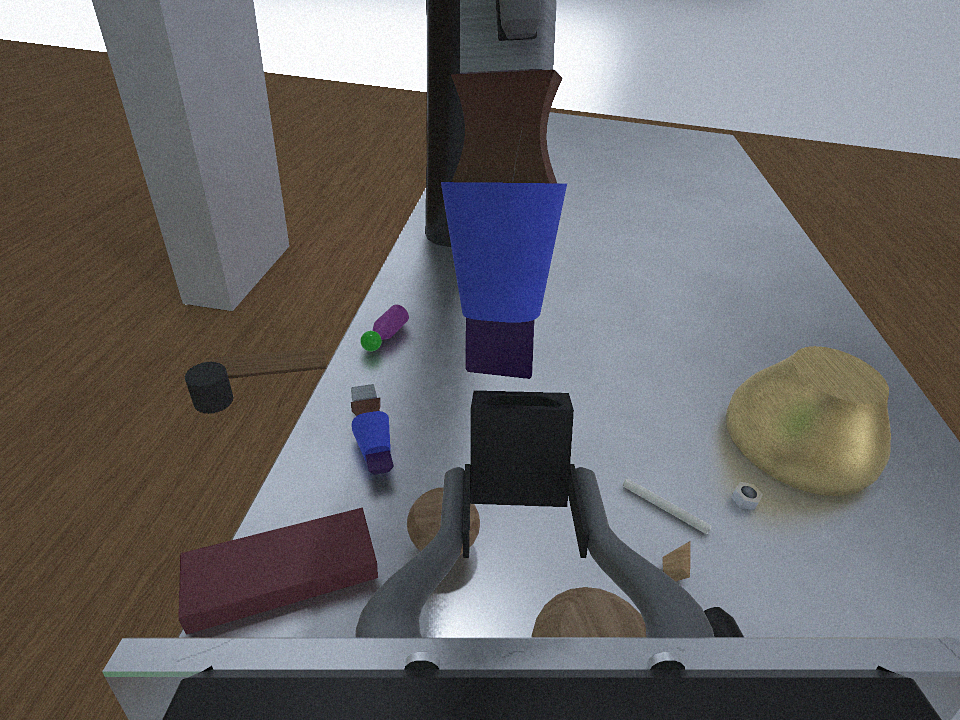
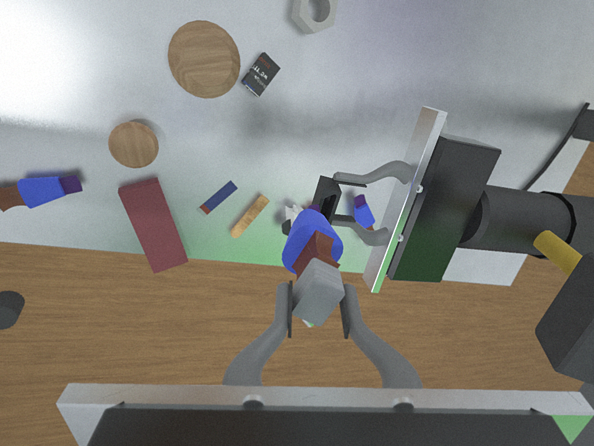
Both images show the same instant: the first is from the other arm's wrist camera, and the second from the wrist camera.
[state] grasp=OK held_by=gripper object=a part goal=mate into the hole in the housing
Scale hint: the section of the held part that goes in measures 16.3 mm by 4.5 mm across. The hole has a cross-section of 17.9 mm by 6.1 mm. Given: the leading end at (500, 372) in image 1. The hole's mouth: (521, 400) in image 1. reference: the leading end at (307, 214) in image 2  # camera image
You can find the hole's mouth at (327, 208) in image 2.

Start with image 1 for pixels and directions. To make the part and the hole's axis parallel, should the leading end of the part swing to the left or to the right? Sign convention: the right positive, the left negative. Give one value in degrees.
0

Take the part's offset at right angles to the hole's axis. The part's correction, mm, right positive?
5.1 mm

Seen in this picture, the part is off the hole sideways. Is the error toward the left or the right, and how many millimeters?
Toward the left, 5.1 mm

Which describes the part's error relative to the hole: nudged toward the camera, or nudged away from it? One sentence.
It's nudged away from the camera.

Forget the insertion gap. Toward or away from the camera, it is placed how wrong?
Too far away from the camera

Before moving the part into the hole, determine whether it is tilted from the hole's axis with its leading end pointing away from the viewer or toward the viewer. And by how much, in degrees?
0 degrees

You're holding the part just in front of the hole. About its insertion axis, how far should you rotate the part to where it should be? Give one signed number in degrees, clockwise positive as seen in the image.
-15°

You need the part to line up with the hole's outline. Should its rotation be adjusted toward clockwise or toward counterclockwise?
It should be adjusted toward counterclockwise.
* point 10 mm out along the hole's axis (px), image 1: (523, 357)
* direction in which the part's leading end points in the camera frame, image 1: [-0.01, 0.95, 0.30]
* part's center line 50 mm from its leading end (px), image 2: (313, 261)
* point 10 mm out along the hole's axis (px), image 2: (329, 215)
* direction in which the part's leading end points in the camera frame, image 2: [-0.02, -0.42, 0.91]
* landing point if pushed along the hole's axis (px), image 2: (307, 212)
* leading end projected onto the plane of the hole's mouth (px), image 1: (500, 383)
